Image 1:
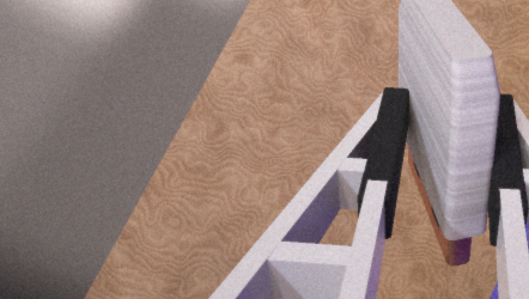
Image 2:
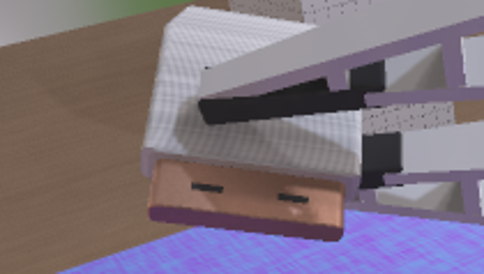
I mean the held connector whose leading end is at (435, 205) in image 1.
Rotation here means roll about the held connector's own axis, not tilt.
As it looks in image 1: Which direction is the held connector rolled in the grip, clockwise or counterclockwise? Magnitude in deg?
Counterclockwise, 20 degrees
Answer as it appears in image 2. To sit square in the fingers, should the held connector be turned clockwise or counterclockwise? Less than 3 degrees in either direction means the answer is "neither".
Counterclockwise
